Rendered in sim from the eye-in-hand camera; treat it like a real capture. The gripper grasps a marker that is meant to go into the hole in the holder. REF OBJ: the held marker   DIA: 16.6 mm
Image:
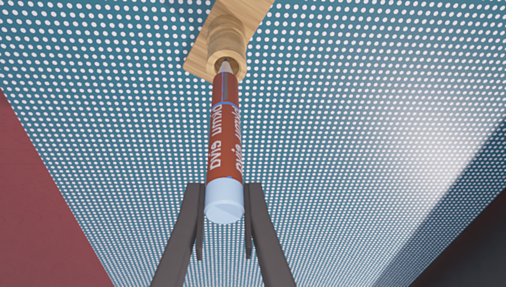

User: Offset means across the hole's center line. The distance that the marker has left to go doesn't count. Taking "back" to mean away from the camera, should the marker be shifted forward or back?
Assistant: back

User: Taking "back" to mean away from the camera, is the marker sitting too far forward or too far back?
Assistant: too far forward
